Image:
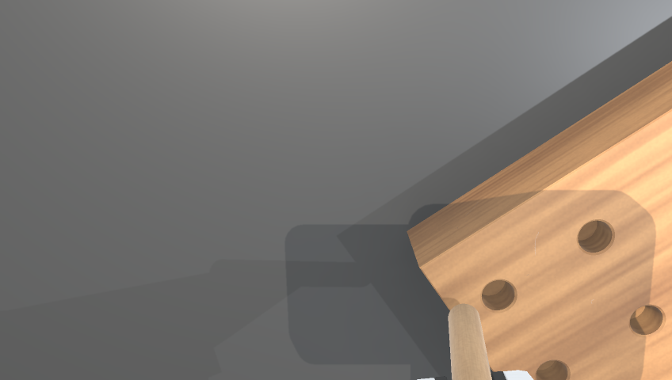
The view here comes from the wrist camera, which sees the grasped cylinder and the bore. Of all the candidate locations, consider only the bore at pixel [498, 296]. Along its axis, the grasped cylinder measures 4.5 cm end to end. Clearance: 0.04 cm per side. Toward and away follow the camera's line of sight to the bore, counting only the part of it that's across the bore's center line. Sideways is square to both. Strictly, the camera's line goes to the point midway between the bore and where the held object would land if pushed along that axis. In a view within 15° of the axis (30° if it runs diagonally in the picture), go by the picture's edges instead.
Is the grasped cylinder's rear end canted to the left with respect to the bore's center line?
yes

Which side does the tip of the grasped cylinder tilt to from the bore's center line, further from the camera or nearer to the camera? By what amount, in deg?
further, 9 degrees

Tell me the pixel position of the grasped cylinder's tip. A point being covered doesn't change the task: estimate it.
(463, 317)

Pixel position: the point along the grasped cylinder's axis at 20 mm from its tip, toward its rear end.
(468, 351)

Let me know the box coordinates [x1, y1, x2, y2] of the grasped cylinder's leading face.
[451, 305, 476, 328]

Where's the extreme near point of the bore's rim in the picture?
(491, 282)

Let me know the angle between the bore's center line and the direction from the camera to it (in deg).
29 degrees

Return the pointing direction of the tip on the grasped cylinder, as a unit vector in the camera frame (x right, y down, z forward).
[0.16, -0.18, 0.97]

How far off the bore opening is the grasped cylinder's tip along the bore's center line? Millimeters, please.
3.5 mm

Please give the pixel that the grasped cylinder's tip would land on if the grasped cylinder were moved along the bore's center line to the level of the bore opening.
(461, 310)
